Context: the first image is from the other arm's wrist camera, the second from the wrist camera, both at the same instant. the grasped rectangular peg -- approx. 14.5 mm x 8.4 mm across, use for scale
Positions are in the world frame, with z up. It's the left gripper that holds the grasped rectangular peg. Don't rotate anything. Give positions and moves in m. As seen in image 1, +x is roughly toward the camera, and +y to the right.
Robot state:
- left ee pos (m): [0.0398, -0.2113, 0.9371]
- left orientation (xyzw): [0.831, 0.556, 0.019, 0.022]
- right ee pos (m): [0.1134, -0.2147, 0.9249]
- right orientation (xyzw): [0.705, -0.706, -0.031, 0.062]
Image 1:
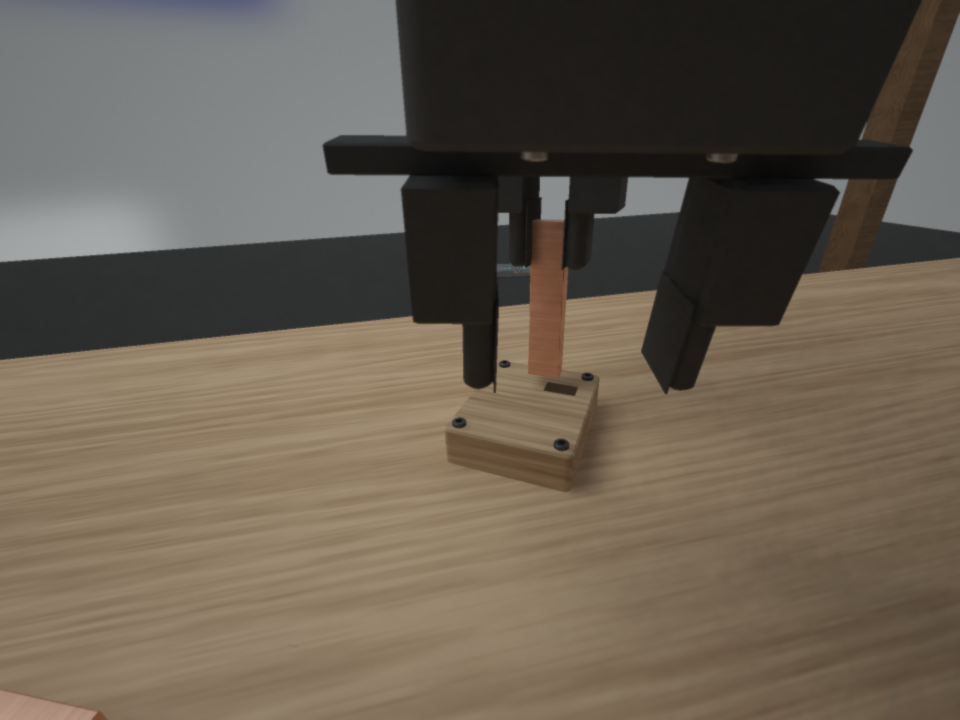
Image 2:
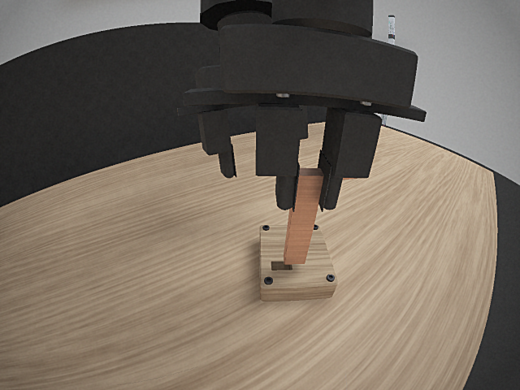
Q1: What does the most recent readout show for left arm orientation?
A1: [0.831, 0.556, 0.019, 0.022]

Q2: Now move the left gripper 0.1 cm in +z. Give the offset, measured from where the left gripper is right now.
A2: [0.0000, 0.0000, 0.0010]

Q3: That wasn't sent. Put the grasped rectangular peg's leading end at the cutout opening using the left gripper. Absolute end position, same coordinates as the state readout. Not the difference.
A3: [0.0435, -0.2040, 0.9302]
